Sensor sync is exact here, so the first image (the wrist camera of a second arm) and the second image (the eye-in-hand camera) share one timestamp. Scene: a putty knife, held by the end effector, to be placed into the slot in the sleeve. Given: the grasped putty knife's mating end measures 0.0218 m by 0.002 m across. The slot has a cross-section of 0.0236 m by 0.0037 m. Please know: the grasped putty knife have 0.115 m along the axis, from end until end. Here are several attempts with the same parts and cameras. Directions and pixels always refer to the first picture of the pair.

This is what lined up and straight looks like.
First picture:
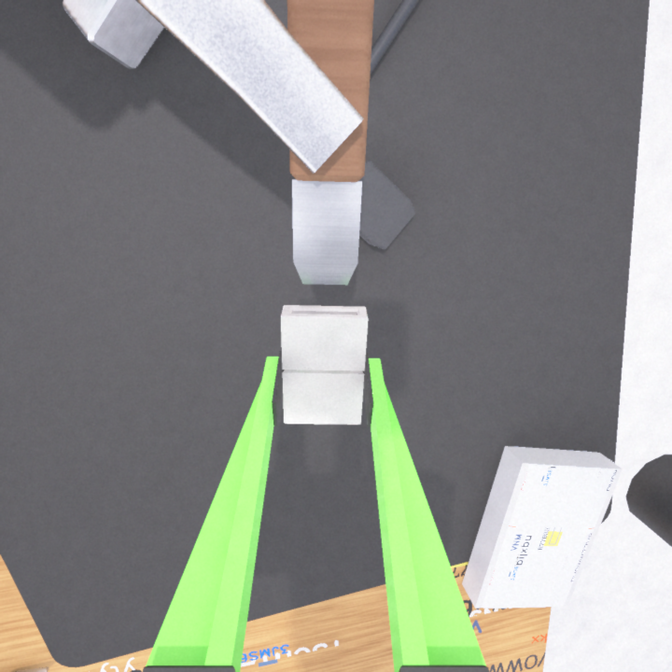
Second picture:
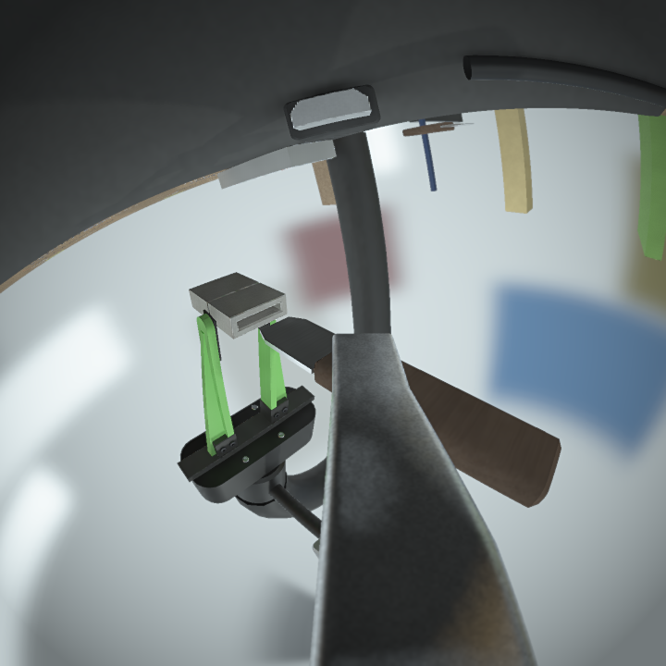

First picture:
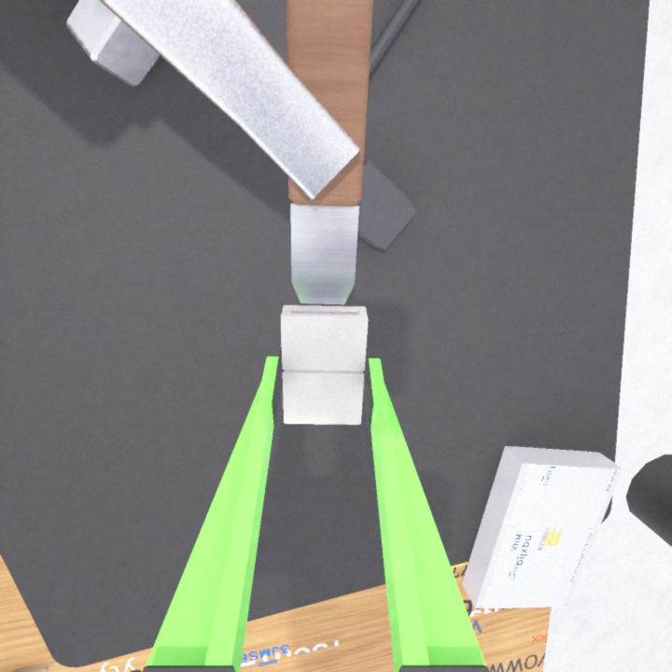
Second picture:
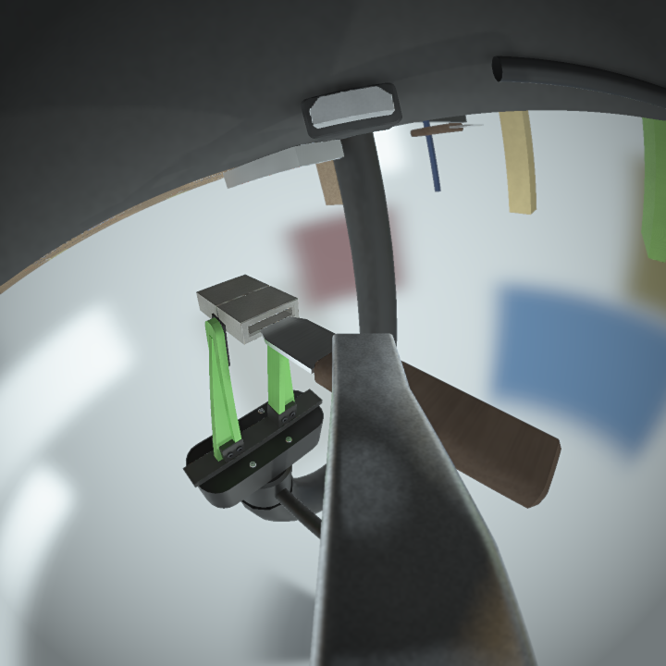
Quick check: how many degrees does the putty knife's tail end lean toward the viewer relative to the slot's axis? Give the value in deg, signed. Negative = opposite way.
0.0
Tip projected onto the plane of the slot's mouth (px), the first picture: [322, 311]
